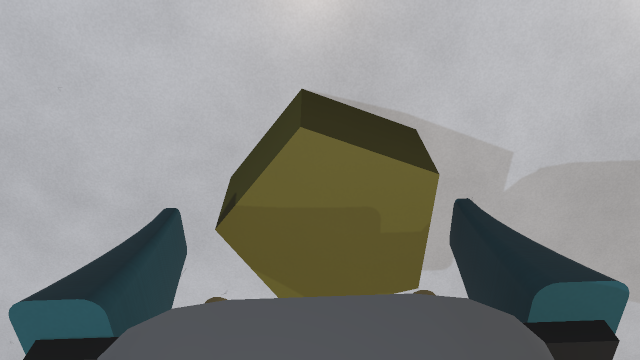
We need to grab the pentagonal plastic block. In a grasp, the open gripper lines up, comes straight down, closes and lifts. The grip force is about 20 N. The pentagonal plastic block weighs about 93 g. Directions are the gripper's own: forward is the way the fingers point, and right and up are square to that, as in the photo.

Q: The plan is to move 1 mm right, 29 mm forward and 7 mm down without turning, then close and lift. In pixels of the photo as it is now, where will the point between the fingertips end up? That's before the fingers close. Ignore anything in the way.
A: (320, 197)

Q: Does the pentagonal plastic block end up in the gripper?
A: Yes.
